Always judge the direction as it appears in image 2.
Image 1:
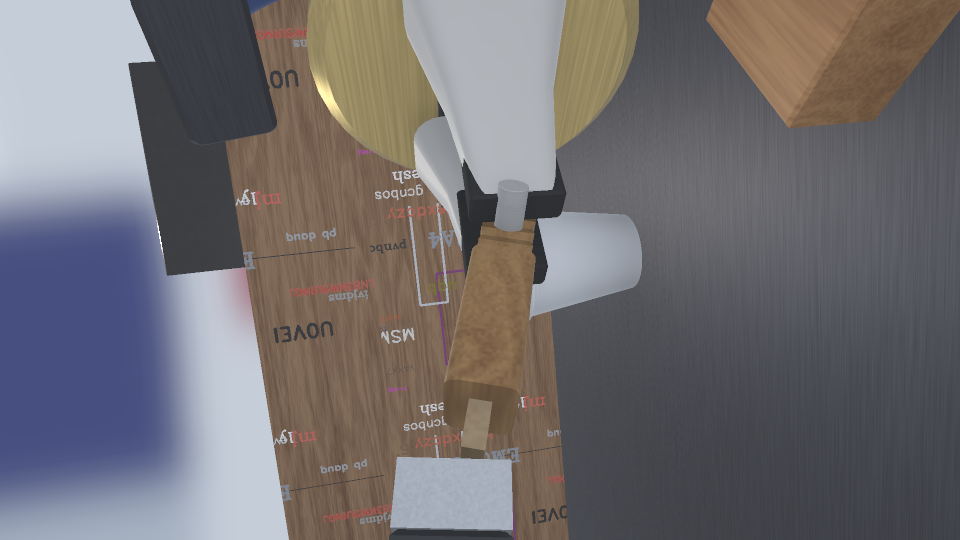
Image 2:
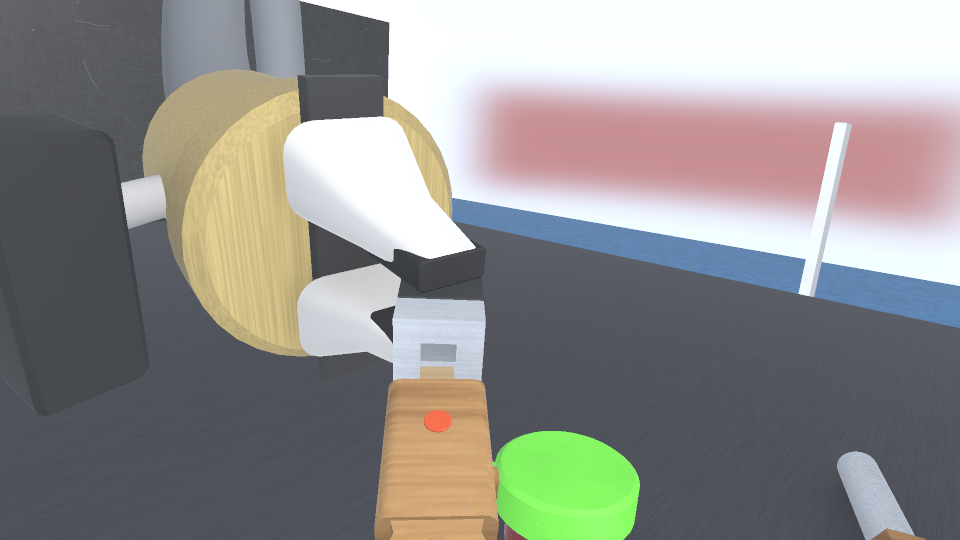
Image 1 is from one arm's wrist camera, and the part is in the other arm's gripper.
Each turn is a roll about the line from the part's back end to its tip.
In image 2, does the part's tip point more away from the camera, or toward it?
away
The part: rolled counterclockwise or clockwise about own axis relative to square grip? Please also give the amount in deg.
0 degrees
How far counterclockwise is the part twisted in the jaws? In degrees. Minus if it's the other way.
0
